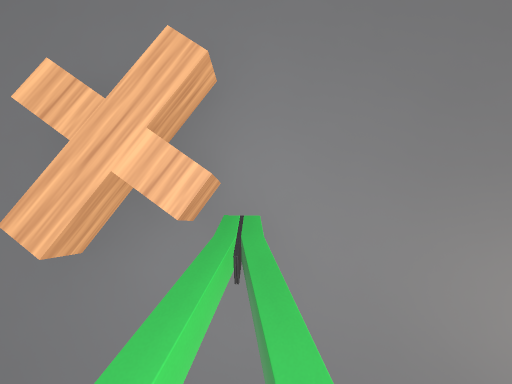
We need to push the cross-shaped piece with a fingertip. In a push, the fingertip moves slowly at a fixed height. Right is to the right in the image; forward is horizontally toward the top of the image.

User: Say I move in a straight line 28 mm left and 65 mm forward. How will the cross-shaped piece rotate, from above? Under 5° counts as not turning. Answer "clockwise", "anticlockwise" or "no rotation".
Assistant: anticlockwise

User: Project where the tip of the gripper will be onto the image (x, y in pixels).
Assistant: (198, 121)

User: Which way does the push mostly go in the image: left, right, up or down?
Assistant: up

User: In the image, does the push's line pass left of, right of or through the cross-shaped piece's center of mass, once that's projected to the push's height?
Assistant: Right of it

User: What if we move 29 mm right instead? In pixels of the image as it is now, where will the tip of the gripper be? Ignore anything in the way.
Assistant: (292, 227)

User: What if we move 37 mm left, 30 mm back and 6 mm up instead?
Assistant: (171, 285)

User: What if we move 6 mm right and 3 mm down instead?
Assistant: (252, 227)

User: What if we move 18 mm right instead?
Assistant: (273, 227)
